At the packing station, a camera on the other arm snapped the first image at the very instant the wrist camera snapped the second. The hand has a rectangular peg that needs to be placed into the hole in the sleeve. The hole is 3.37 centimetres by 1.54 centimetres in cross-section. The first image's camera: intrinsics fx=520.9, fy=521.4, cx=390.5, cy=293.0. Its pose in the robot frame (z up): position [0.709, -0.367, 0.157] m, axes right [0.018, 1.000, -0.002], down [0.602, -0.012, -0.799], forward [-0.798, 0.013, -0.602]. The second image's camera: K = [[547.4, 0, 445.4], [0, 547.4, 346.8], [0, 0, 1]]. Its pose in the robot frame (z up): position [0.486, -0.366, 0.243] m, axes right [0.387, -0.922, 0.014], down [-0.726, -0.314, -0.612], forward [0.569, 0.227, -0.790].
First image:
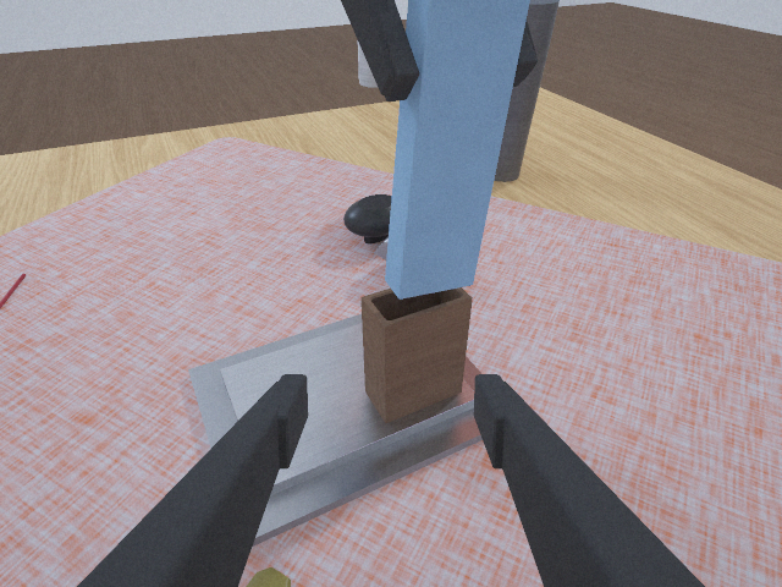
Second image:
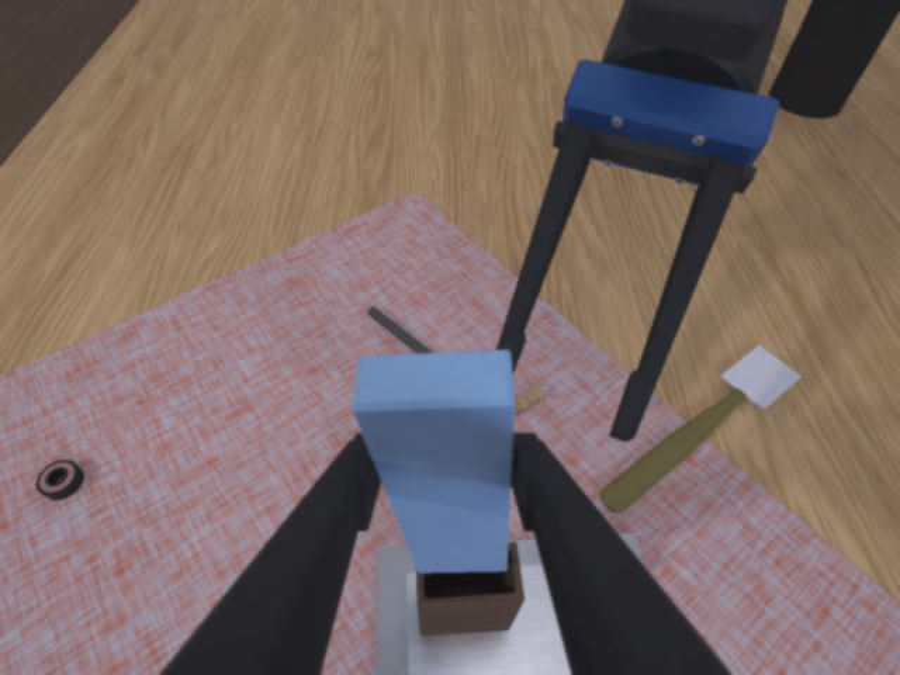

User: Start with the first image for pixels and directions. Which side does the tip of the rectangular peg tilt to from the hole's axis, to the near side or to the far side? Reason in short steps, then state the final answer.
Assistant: If it were straight, the rectangular peg would be seen about 54° from end-on
It's seen about 57° from end-on
Its back end leans 57 - 54 = 3° to the far side, so its tip points to the near side
Final answer: Near side
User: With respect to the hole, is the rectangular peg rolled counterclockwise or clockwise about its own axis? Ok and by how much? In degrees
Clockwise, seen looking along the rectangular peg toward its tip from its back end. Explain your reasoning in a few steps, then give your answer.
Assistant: Across its tip, its midline runs from [393, 291] to [462, 278]
Matched to the hole, that would run from [394, 292] to [461, 276]
So it's rolled about 4° clockwise
Final answer: 4 deg clockwise
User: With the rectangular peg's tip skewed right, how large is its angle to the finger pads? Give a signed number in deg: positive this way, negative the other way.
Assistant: -4
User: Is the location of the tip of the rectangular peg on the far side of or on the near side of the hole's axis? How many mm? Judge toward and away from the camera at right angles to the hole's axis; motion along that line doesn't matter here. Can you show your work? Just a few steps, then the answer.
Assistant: The first image: tip at [428, 284], hole at [416, 296]
The second image: tip at [461, 553], hole at [468, 572]
Let g be the gap along the axis, d the offset away from the first image's camera, and s the offset to the right in the first image
s ≈ 4.5 mm
In the first image it looks 4.9 mm out along the axis: 0.8 g + 0.61 d - 0.01 s = 4.9
In the second image it looks 5.9 mm out along the axis: 0.27 g - 0.92 d + 0.28 s = 5.9
Solving: g = 8.2 mm, d = -2.6 mm
Final answer: 2.6 mm to the near side
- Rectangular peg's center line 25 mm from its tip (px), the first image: [437, 226]
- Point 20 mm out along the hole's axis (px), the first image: [418, 254]
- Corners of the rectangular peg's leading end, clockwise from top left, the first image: [386, 282], [455, 270], [470, 286], [399, 300]
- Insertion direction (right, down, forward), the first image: [0.00, 0.80, 0.60]
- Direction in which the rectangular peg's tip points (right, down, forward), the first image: [-0.08, 0.82, 0.57]
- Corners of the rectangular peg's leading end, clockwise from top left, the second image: [421, 538], [502, 536], [504, 569], [420, 571]
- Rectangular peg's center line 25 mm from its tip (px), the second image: [458, 530]
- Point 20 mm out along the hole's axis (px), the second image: [471, 556]
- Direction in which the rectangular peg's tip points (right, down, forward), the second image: [0.07, 0.61, 0.79]
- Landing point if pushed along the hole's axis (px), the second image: [461, 560]
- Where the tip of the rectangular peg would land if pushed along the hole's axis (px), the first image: [428, 301]
